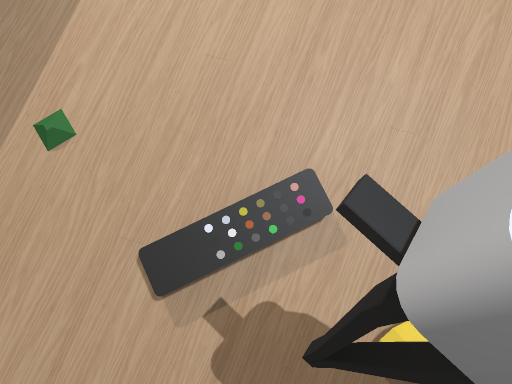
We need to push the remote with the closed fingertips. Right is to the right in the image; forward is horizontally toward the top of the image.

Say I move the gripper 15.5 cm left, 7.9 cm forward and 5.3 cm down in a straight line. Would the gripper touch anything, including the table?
No
